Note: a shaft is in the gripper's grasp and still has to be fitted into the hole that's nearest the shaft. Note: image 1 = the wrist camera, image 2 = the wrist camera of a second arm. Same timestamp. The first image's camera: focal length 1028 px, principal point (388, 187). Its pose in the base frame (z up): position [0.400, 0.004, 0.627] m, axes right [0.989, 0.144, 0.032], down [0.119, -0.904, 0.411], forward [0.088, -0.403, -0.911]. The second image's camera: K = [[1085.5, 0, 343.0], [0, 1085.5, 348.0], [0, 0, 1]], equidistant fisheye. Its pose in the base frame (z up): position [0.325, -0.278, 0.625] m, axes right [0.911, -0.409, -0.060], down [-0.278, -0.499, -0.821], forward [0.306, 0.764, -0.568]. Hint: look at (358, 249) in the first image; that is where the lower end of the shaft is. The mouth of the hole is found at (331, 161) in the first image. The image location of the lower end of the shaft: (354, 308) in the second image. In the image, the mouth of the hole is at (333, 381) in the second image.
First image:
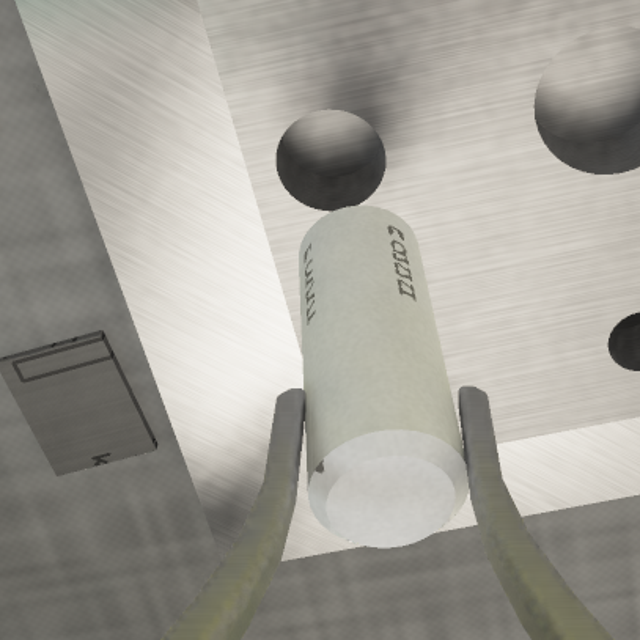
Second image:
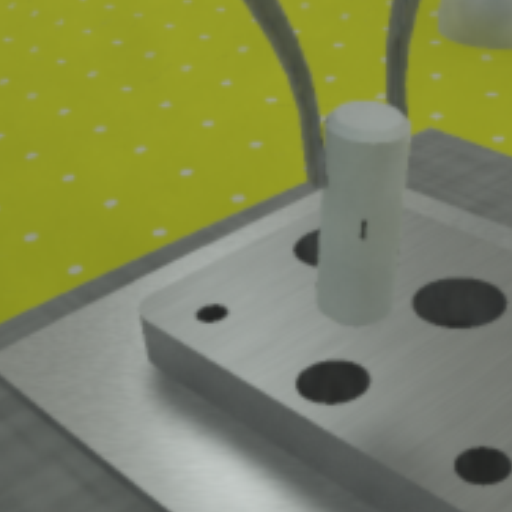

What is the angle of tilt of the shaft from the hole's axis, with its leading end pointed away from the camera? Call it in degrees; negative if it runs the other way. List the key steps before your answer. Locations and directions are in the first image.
Leading end at (358, 249)
50 mm back along its center line: (389, 489)
If it were straight, that would be at (360, 454)
The difference has a component of 37.1 px farther from the camera
At about 6.93 px/mm, that's 37.1 / 6.93 = 5.4 mm
Its back end leans asin(5.4 / 50) = 6° that way, so its leading end points closer to the camera
Answer: -6

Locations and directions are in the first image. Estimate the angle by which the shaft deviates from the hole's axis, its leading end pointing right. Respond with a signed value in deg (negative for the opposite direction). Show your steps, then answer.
Leading end at (358, 249)
50 mm back along its center line: (389, 489)
If it were straight, that would be at (360, 454)
The difference has a component of 30.4 px right
At about 8.68 px/mm, that's 30.4 / 8.68 = 3.5 mm
Its back end leans asin(3.5 / 50) = 4° that way, so its leading end points left
Answer: -4

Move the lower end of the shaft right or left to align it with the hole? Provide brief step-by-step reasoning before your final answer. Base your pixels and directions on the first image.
Leading end at (358, 249), hole at (331, 161)
Gap along the axis ≈ 23.3 mm
Pushed straight in, it lands at (357, 188)
Its miss has a component of 27.1 px right
Scale that way ≈ 5.63 px/mm
Offset = 27.1 / 5.63 = 4.8 mm
Answer: Left

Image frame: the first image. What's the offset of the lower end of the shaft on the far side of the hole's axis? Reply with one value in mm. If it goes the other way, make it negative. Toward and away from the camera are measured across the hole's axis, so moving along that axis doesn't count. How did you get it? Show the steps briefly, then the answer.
The first image: leading end at (358, 249), hole at (331, 161)
The second image: leading end at (354, 308), hole at (333, 381)
Let g be the gap along the axis, d the offset away from the first image's camera, and s the offset to the right in the first image
s ≈ 4.8 mm
In the first image it looks 13.7 mm out along the axis: 0.39 g + 0.92 d - 0.03 s = 13.7
In the second image it looks 17.4 mm out along the axis: 0.81 g - 0.53 d + 0.27 s = 17.4
Solving: g = 23.3 mm, d = 5.2 mm
Answer: 5.2
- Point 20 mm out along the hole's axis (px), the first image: (328, 210)
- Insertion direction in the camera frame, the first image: [-0.03, -0.41, 0.91]
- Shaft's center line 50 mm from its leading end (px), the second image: (368, 123)
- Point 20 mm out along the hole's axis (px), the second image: (327, 316)
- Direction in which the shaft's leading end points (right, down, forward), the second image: [-0.05, 0.79, 0.61]
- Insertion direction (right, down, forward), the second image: [0.06, 0.82, 0.57]
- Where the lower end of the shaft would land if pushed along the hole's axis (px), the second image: (359, 385)

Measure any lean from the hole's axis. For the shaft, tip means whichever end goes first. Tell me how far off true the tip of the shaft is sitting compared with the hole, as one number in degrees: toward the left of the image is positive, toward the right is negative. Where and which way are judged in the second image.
6°

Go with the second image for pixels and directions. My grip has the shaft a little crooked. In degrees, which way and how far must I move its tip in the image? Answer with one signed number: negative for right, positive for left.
-6°

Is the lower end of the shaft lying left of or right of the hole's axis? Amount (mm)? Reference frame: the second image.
Right, 6.7 mm

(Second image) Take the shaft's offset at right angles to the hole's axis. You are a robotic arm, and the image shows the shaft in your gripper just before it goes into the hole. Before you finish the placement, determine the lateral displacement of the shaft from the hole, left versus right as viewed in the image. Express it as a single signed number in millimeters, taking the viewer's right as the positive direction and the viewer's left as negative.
+6.7 mm

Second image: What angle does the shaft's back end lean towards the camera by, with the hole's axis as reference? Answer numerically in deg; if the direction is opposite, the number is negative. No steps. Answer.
4

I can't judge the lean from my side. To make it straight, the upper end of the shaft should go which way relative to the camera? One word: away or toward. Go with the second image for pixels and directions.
away
